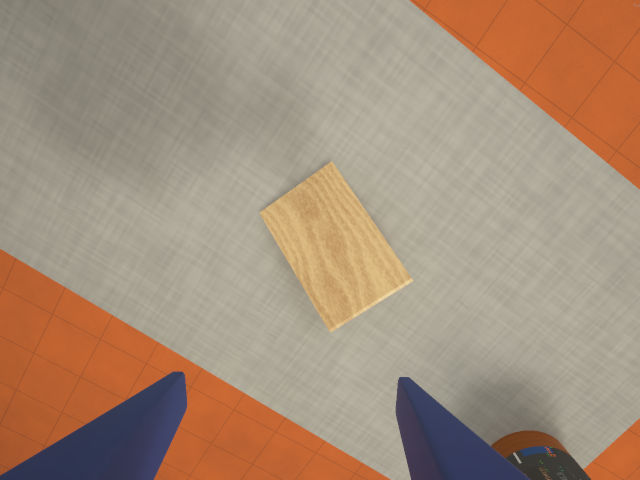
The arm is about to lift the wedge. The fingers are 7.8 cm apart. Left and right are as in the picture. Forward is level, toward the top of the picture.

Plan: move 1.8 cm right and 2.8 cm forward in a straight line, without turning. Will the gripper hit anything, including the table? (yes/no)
no
